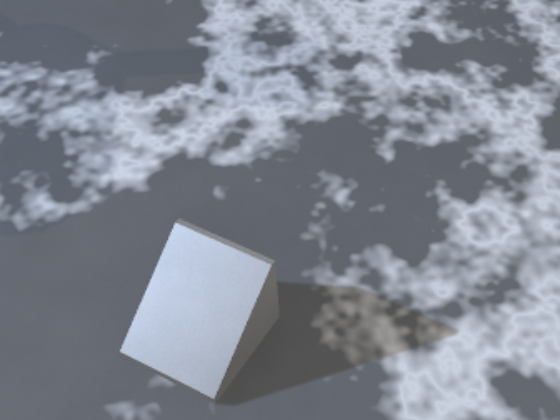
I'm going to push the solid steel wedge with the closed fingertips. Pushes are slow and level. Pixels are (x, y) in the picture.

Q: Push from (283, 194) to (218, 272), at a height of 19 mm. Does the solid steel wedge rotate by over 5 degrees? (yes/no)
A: no
